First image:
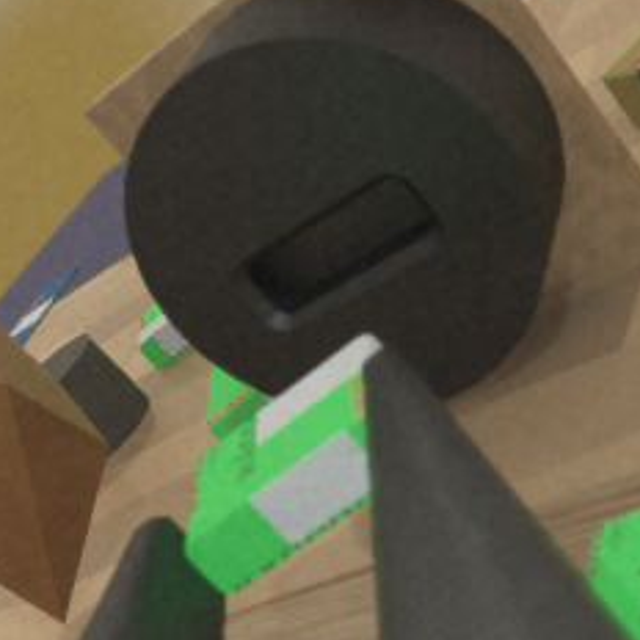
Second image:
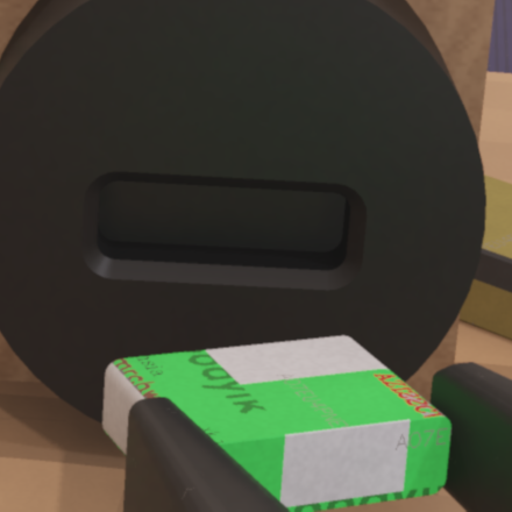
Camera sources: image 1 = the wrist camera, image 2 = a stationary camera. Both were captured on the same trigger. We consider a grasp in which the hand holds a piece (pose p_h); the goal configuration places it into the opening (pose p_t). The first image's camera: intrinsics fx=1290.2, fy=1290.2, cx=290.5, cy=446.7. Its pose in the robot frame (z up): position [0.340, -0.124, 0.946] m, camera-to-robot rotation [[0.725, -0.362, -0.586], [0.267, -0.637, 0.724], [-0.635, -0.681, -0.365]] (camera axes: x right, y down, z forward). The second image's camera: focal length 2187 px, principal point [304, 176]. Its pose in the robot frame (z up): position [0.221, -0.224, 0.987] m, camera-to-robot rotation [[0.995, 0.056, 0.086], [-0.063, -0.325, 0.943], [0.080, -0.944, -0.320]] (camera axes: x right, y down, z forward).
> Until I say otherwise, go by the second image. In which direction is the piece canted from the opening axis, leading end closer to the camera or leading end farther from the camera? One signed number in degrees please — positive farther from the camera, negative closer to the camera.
-2
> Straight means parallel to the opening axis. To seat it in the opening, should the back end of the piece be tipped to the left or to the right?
left
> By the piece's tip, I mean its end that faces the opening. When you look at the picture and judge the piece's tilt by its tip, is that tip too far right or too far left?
The tip is too far left.
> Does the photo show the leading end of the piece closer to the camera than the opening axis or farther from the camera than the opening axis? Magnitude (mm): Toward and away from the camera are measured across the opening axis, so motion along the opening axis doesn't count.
Farther, 5.9 mm
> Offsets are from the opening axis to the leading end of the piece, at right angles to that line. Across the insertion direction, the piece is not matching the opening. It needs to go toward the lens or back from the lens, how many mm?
Toward the lens, 5.9 mm.
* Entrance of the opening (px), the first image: [334, 256]
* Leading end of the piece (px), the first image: [300, 421]
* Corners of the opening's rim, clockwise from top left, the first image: [238, 277], [393, 180], [437, 234], [280, 325]
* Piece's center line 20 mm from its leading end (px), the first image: [301, 489]
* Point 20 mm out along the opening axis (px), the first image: [301, 329]
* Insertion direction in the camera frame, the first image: [0.27, -0.64, 0.72]
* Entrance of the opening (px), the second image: [224, 231]
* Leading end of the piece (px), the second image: [231, 384]
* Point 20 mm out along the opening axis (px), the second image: [229, 288]
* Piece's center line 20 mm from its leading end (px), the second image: [303, 455]
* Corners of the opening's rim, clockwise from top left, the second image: [99, 184], [353, 198], [346, 277], [95, 264]
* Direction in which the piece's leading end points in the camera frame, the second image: [-0.42, -0.30, 0.86]
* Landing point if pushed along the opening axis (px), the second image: [222, 273]
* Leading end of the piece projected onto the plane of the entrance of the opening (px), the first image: [358, 283]
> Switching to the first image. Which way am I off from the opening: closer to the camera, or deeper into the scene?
Deeper into the scene.
